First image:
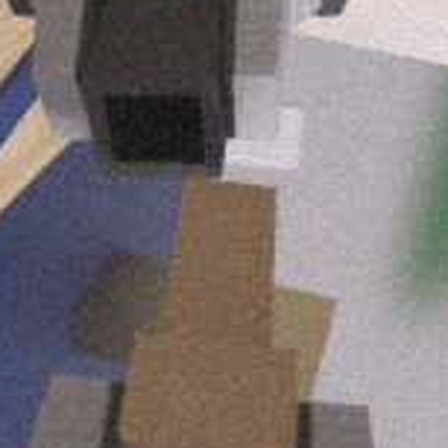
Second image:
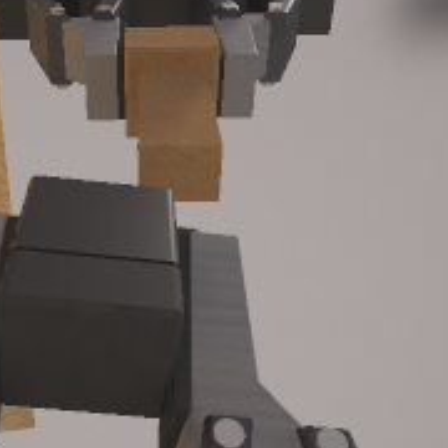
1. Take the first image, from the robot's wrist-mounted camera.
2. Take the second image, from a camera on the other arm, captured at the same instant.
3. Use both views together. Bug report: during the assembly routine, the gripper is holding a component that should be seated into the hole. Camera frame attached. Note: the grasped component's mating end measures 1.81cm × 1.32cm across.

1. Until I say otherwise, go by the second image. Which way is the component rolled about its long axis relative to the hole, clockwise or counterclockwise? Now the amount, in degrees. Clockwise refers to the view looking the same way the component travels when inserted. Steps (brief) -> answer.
Across its tip, its midline runs from (137, 174) to (221, 173)
Matched to the hole, that would run from (138, 170) to (220, 178)
So it's rolled about 7° clockwise
=> Clockwise, 7 degrees

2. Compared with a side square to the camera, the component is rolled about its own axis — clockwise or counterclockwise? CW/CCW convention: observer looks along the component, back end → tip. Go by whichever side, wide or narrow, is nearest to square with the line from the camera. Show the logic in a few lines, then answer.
Across its tip, its midline runs from (137, 174) to (221, 173)
Square to the camera, that would run from (138, 179) to (221, 169)
So it's rolled about 7° counterclockwise
=> Counterclockwise

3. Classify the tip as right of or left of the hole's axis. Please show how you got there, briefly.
Tip at (179, 174), hole at (97, 233)
Gap along the axis ≈ 18.8 mm
Pushed straight in, it lands at (183, 217)
Its miss has a component of 85.9 px right
Scale that way ≈ 5.07 px/mm
Offset = 85.9 / 5.07 = 16.9 mm
=> Right

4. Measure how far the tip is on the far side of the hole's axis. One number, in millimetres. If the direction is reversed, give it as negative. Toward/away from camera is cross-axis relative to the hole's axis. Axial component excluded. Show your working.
Tip at (179, 174), hole at (97, 233)
Gap along the axis ≈ 18.8 mm
Pushed straight in, it lands at (183, 217)
Its miss has a component of 15.9 px toward the camera
Scale that way ≈ 4.4 px/mm
Offset = 15.9 / 4.4 = 3.6 mm
=> -3.6
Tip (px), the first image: (229, 210)
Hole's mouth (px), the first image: (155, 130)
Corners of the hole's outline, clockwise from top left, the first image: (101, 95), (200, 95), (205, 163), (113, 162)
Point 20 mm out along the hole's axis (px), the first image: (144, 189)
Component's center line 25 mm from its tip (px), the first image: (221, 295)
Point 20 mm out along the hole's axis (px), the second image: (102, 187)
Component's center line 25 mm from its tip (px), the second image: (174, 128)
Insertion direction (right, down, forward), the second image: [-0.02, 0.59, -0.81]
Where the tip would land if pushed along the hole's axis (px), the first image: (234, 155)
